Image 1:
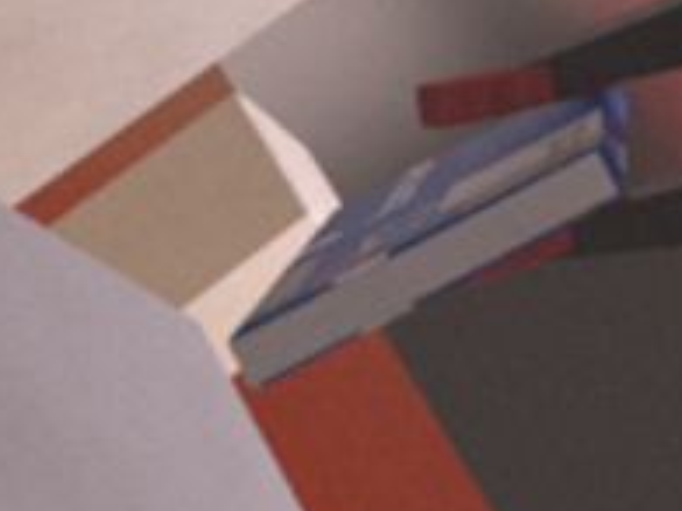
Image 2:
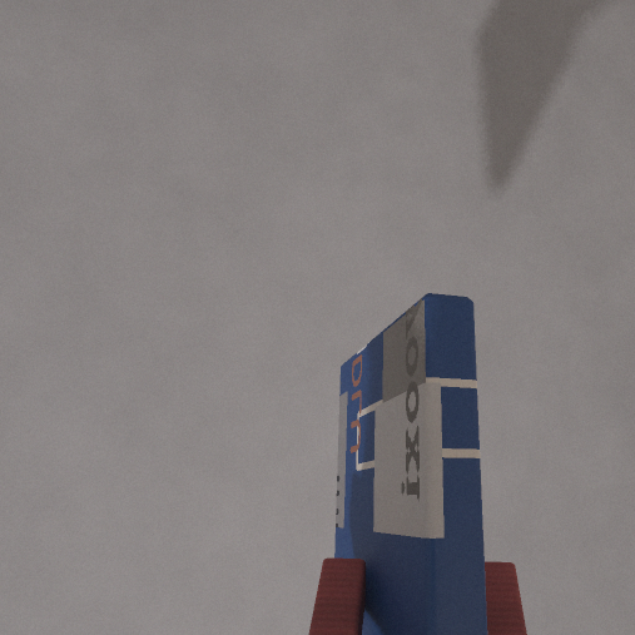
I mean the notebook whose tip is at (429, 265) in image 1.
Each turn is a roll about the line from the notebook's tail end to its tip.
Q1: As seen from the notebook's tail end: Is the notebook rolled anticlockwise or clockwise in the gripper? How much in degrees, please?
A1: Clockwise, 19.5°
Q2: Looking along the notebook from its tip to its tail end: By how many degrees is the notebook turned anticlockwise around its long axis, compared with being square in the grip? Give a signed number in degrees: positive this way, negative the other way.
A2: 19.5
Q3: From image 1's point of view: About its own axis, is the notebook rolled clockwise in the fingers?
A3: No
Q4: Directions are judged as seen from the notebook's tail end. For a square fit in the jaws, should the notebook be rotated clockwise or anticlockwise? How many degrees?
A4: Anticlockwise, 19.5°
